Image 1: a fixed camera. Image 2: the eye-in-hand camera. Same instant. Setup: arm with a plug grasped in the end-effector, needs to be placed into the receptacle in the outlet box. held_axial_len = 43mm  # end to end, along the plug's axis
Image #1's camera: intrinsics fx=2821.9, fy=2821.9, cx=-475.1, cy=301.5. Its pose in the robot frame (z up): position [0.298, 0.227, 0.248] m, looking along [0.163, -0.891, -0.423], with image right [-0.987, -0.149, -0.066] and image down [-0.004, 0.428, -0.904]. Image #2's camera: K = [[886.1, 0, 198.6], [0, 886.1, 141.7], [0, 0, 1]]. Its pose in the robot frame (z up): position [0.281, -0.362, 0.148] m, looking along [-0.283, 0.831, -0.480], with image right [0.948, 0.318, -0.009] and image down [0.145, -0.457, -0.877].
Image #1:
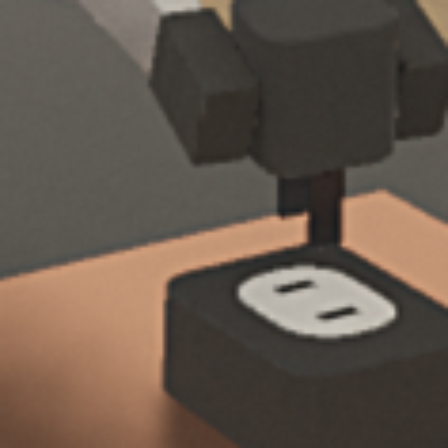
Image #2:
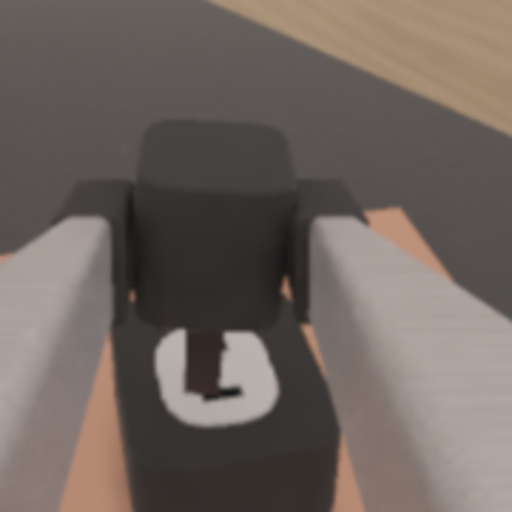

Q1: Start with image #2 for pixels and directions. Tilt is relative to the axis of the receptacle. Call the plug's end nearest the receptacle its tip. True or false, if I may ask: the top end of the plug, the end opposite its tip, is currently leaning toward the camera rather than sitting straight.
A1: False

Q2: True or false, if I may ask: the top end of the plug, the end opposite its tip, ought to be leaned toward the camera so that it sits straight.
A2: True

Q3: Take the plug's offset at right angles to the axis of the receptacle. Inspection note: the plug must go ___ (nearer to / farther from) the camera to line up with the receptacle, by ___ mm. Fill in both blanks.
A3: Farther from, 9.4 mm

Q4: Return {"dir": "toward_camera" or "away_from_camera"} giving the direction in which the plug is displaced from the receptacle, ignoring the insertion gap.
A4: {"dir": "toward_camera"}

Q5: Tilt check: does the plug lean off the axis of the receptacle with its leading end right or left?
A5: left

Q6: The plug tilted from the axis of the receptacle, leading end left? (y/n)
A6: yes

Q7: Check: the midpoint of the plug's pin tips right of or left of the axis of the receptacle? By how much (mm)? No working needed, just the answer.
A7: left, 2.5 mm

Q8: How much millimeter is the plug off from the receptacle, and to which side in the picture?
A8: 2.5 mm to the left

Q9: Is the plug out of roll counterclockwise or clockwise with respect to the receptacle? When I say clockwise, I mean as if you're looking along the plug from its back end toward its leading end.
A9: clockwise

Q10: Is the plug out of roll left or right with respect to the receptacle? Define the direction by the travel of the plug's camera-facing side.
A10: left

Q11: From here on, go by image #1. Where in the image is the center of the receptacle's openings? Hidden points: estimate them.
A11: [316, 300]

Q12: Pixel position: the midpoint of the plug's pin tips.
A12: [310, 231]

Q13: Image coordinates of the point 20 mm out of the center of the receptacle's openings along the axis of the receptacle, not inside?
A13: [322, 196]

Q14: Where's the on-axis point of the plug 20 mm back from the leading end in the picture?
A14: [311, 129]

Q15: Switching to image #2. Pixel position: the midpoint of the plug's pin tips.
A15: [201, 368]

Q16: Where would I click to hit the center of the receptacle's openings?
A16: [214, 370]

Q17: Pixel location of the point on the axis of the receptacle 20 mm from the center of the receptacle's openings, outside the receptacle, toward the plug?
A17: [214, 286]

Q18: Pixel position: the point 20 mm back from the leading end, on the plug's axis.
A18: [207, 275]

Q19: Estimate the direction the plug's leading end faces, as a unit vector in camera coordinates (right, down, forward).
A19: [-0.05, 0.90, 0.44]

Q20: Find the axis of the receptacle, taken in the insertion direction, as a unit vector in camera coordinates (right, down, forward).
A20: [0.01, 0.88, 0.48]

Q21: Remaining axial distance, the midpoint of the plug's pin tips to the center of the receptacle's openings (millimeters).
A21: 9.1 mm

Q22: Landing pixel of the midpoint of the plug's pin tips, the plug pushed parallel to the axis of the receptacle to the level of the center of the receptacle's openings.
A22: [201, 406]

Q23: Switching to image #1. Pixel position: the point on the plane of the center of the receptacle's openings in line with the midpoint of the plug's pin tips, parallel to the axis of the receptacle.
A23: [307, 277]
